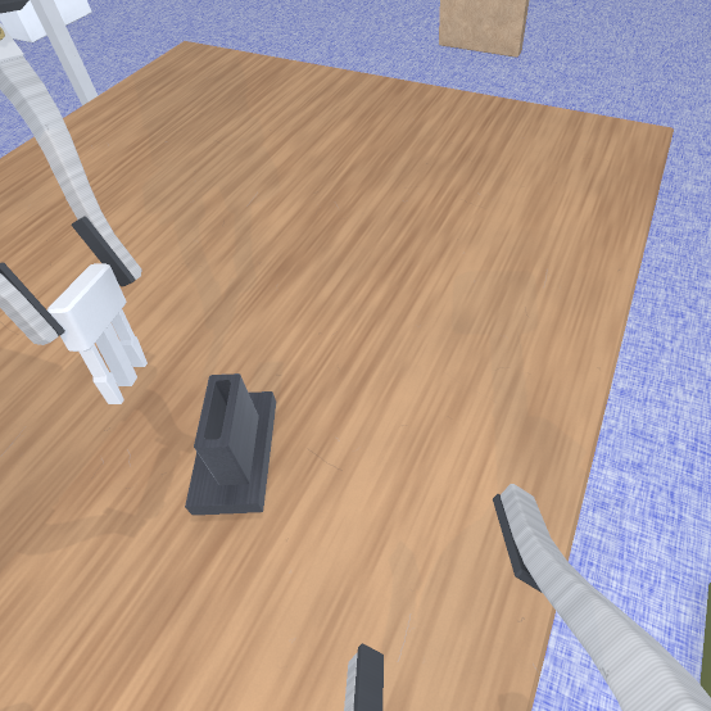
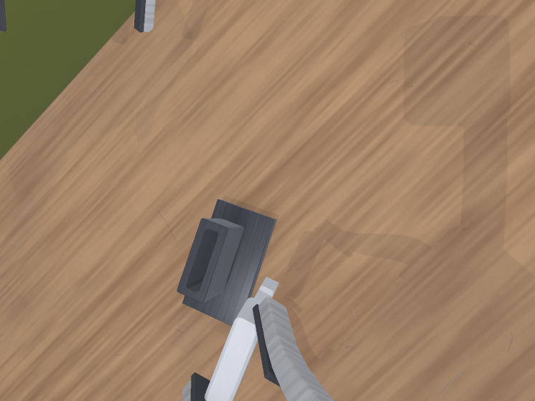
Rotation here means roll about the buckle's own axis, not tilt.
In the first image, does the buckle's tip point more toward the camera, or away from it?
away
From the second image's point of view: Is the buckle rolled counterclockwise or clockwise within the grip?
counterclockwise
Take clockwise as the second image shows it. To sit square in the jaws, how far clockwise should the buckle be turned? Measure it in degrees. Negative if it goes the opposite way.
+18
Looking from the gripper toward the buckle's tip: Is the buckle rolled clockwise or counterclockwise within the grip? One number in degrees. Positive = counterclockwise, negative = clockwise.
+18
